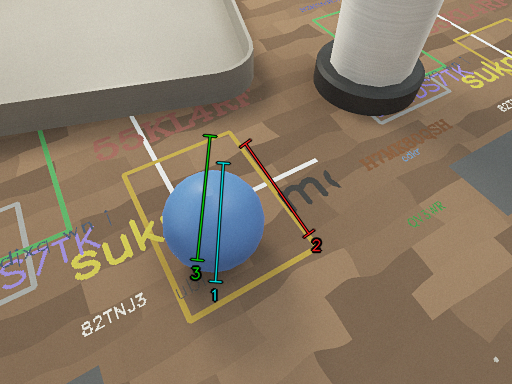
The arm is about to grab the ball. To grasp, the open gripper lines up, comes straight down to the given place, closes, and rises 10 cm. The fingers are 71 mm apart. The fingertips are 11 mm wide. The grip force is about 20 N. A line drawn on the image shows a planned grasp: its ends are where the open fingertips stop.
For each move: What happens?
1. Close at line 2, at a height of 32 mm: The fingers miss it, and close on air.
